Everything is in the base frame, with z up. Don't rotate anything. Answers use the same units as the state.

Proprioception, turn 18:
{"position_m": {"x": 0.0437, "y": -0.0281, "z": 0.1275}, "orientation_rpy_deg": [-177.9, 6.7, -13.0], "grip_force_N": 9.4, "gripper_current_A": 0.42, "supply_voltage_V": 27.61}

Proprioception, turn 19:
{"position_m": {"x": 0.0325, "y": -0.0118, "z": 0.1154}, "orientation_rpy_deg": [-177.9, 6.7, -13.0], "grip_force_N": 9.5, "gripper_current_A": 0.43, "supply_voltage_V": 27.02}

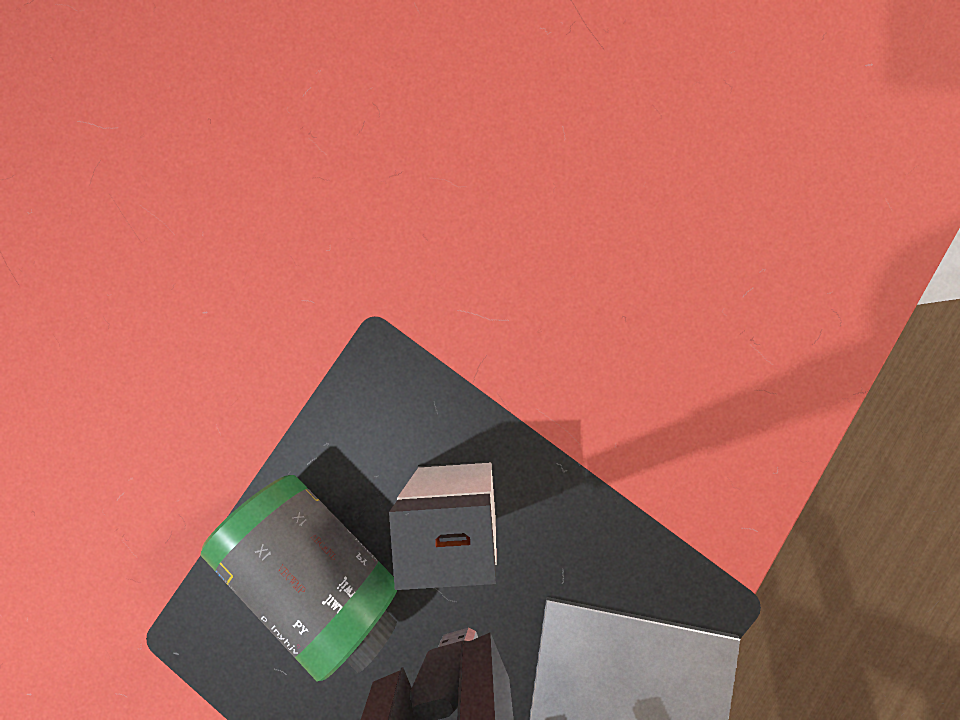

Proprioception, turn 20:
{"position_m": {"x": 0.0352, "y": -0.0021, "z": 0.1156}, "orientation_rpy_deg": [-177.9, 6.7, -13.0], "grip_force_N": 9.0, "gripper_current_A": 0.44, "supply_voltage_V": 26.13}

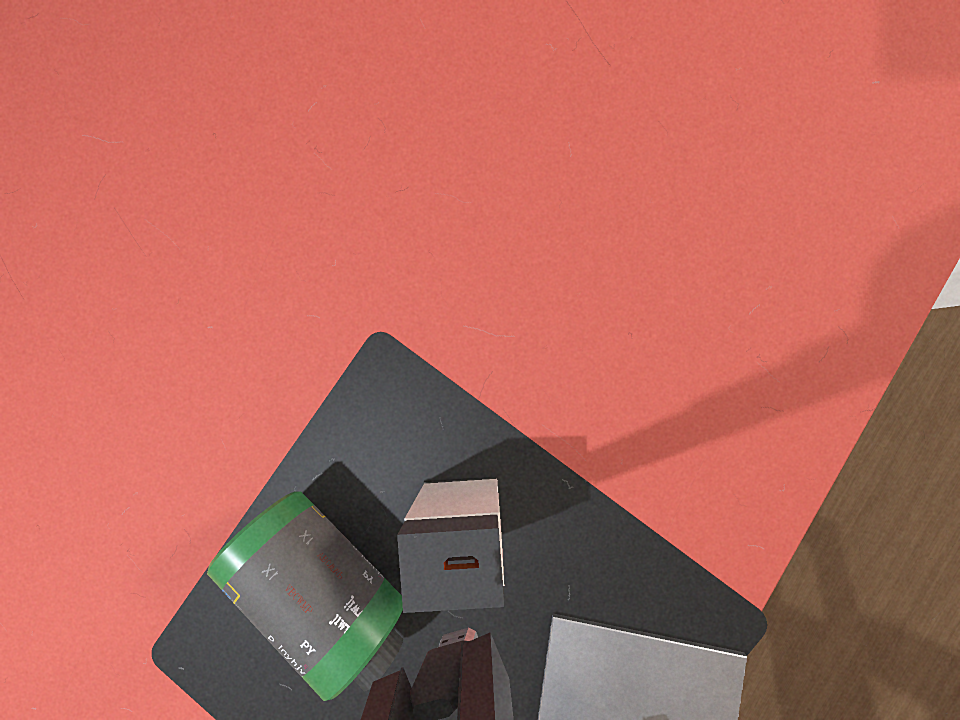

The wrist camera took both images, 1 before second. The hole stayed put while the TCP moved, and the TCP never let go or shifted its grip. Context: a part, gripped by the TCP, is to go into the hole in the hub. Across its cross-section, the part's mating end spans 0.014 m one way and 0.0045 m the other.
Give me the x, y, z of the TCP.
{"x": 0.0352, "y": -0.0021, "z": 0.1156}
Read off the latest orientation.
[-177.9, 6.7, -13.0]
